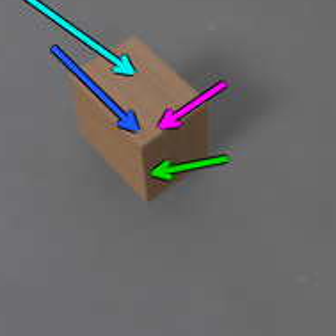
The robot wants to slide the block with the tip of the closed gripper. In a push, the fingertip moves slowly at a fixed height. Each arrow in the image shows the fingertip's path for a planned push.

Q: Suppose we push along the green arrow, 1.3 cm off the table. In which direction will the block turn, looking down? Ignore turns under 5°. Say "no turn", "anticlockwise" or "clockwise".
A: clockwise
